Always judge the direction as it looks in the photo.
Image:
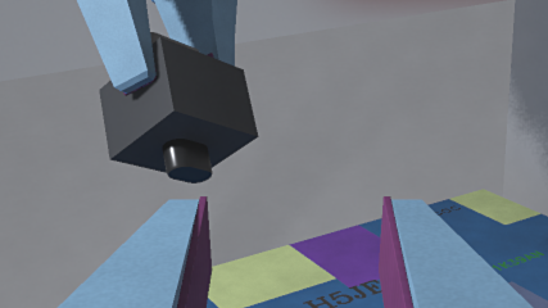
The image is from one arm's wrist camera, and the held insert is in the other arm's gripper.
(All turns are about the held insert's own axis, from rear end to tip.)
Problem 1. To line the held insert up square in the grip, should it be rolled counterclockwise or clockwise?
clockwise
